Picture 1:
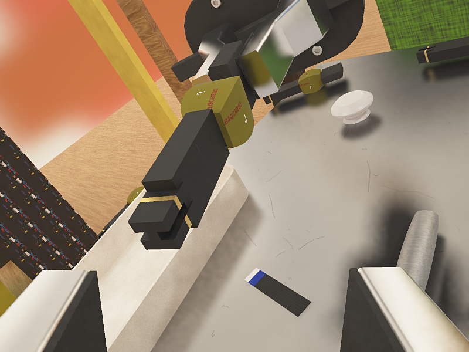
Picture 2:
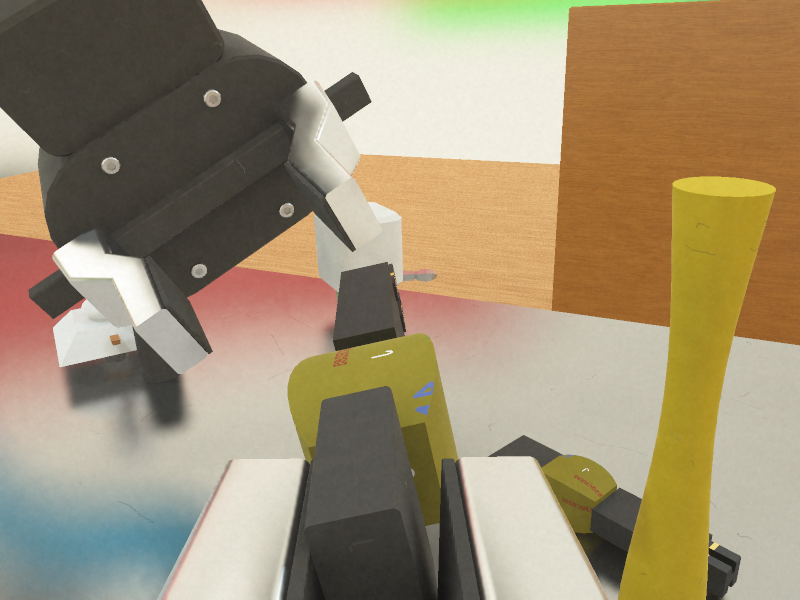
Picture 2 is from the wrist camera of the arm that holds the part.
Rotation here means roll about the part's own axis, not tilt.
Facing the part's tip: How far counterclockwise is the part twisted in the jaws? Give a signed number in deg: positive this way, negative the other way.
-13

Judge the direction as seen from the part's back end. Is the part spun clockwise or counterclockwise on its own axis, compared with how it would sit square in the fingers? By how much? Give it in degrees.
counterclockwise, 13 deg
